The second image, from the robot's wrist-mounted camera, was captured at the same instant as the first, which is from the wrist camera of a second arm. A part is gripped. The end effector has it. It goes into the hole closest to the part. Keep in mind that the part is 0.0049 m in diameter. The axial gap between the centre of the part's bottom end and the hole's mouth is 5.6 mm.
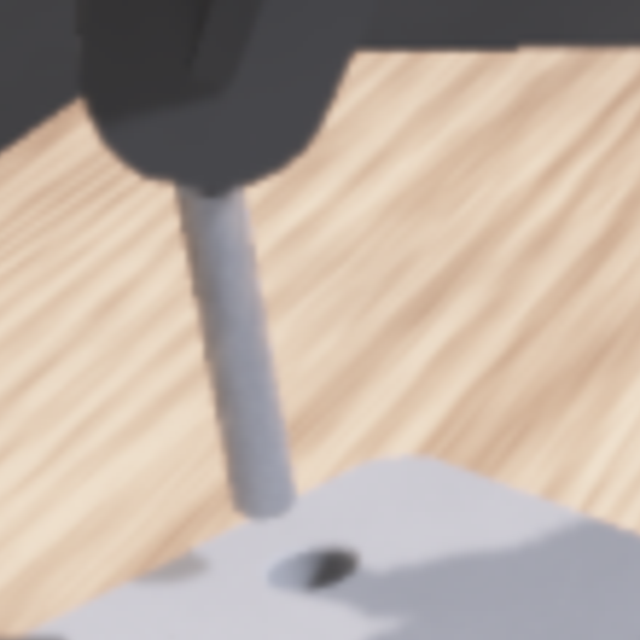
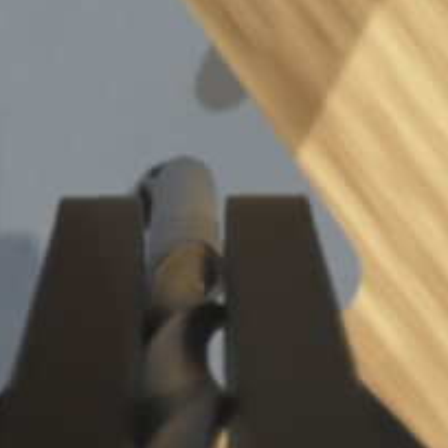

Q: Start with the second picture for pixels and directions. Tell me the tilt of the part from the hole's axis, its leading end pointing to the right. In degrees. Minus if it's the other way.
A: 6
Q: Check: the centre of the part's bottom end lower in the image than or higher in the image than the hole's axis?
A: Higher
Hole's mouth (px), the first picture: (310, 566)
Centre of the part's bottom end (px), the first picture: (265, 505)
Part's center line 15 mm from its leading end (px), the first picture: (234, 328)
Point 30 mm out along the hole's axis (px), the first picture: (241, 191)
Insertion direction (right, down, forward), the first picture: [0.15, 0.92, 0.35]
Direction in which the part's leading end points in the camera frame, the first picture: [0.13, 0.89, 0.45]
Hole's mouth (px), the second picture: (178, 199)
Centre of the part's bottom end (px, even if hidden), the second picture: (184, 184)
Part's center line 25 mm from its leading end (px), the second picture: (185, 269)
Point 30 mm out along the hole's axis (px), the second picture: (226, 299)
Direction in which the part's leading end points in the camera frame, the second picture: [-0.02, -0.08, 1.00]
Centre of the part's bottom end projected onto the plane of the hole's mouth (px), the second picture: (178, 171)
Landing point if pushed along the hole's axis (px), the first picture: (278, 572)
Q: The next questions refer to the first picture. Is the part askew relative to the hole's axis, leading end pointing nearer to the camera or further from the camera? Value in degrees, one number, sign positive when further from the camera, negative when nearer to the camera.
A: 6
